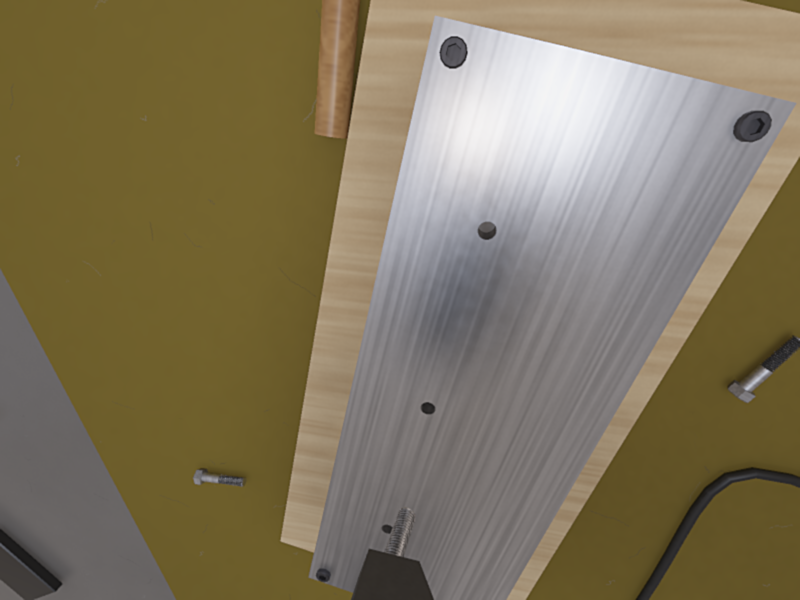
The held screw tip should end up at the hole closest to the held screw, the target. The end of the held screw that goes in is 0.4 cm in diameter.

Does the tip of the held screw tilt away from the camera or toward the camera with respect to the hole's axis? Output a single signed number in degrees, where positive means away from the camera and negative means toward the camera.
4
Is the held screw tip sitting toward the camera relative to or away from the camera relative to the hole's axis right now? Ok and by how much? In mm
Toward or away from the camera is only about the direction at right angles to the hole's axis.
away, 3.2 mm
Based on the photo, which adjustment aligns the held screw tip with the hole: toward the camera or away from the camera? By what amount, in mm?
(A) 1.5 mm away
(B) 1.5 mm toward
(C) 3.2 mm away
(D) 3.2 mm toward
D
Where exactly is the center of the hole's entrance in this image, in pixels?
(427, 408)
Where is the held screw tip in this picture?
(407, 514)
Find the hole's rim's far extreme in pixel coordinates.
(426, 414)
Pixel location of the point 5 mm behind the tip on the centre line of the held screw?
(401, 533)
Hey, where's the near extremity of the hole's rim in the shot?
(429, 402)
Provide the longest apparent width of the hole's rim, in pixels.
15 px
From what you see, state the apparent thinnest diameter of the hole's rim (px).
12 px
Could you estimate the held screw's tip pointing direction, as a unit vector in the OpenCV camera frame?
[0.27, -0.29, 0.92]
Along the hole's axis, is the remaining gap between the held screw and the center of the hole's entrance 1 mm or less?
no
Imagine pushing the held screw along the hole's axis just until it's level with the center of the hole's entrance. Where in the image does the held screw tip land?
(425, 416)
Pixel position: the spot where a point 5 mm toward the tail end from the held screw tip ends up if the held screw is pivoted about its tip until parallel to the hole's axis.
(403, 535)
